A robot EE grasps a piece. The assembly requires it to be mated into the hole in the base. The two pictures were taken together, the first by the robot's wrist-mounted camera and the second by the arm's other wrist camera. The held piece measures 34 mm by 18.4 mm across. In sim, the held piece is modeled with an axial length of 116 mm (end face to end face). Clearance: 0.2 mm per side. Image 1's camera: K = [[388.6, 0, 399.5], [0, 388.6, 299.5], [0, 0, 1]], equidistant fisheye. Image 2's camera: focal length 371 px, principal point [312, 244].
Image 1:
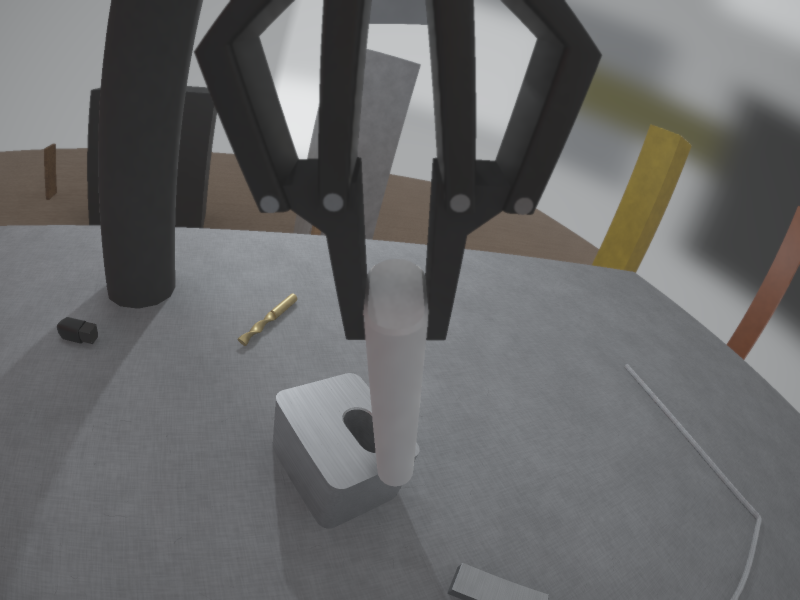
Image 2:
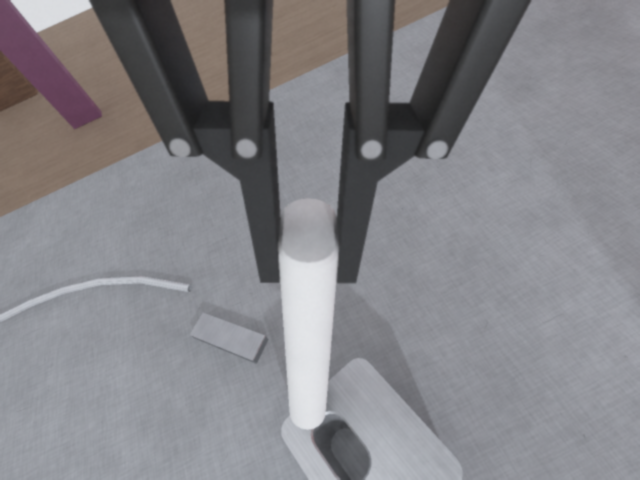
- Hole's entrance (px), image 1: [367, 429]
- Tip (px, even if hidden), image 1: [395, 457]
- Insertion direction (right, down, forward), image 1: [-0.26, 0.84, 0.48]
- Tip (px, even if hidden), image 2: [307, 396]
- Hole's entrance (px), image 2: [339, 446]
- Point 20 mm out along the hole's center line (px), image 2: [332, 441]
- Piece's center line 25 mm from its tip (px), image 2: [307, 372]
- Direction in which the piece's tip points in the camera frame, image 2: [-0.01, 0.74, 0.67]
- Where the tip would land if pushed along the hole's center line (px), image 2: [311, 399]
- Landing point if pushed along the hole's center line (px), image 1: [391, 465]

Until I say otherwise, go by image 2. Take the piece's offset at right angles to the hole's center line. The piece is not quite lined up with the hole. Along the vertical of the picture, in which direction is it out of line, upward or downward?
Upward

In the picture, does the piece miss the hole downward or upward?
It misses upward in the picture.

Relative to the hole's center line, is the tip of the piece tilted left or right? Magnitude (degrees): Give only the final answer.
Left, 14°

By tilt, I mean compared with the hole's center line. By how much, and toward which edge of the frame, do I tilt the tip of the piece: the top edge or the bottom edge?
13° toward the top edge

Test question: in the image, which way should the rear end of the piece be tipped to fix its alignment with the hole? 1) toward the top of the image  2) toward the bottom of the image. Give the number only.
2

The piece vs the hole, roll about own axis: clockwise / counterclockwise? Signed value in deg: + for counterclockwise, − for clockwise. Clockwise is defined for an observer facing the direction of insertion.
-36

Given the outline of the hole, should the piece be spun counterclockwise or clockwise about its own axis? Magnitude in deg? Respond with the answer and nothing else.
Counterclockwise, 36°
